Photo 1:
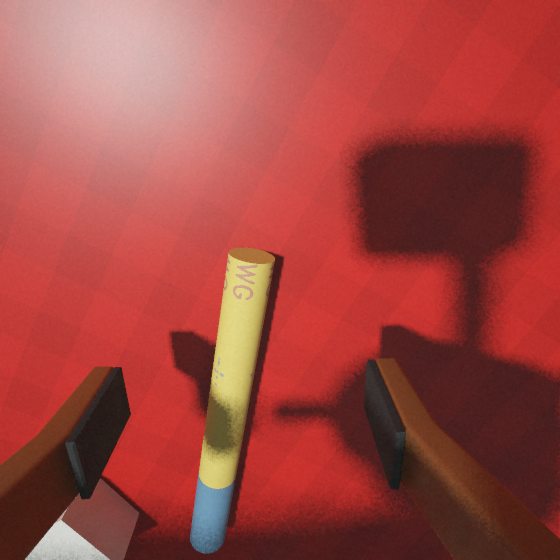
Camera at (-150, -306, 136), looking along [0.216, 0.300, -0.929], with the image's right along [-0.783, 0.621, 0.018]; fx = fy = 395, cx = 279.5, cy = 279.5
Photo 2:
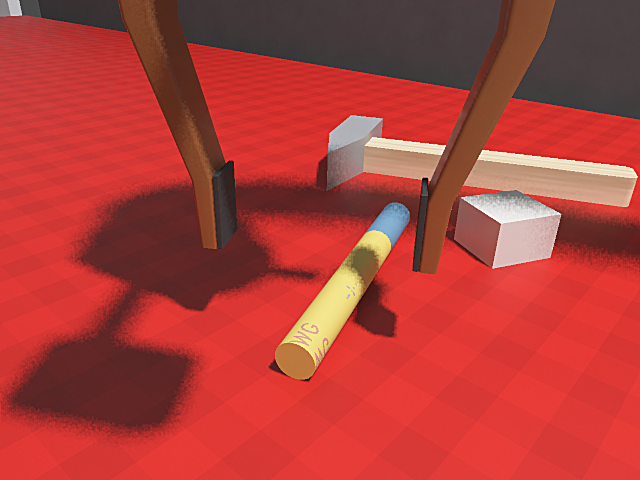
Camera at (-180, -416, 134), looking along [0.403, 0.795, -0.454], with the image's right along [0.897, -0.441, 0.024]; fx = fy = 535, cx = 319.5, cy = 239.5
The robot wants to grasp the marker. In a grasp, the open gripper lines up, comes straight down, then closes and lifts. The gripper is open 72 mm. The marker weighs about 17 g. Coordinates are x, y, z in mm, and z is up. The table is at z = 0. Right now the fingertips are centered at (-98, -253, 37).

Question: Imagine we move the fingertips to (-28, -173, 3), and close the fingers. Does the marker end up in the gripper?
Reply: Yes.

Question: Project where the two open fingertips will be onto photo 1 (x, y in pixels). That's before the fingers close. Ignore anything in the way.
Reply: (172, 528) and (321, 523)

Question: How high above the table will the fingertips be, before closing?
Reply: 3 mm
